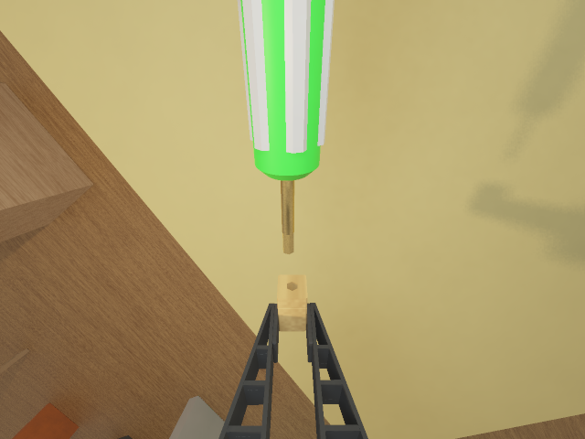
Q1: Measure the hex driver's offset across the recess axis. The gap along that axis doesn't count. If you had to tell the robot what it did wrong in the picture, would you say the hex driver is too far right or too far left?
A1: I'd say it's too far left.
